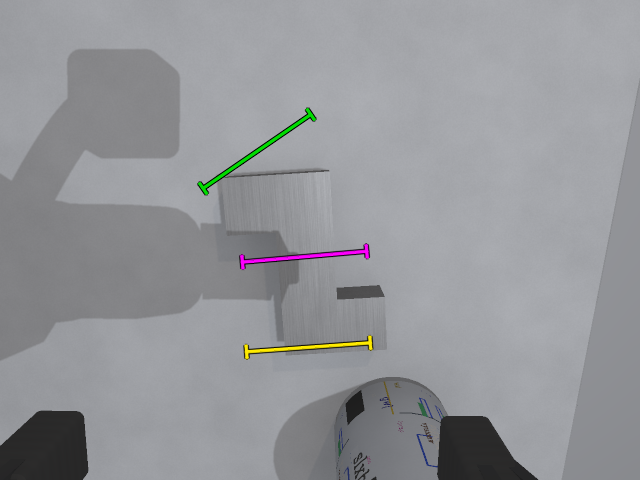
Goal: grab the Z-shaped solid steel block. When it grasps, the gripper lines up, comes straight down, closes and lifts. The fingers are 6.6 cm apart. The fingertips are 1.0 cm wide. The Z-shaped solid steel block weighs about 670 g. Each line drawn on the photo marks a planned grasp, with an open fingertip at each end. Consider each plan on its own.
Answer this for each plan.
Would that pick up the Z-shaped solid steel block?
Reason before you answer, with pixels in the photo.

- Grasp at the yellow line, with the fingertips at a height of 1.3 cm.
Open fingertips: [246, 351] and [370, 342]
Way in: a finger hits the Z-shaped solid steel block at [386, 337].
Answer: No

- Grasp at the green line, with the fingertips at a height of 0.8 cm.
Open fingertips: [203, 188] and [310, 114]
Way in: clear.
The fingers overlap it by 1.3 cm from their tips.
They meet a corner or a slope.
That's too steep for friction to hold.
Answer: No
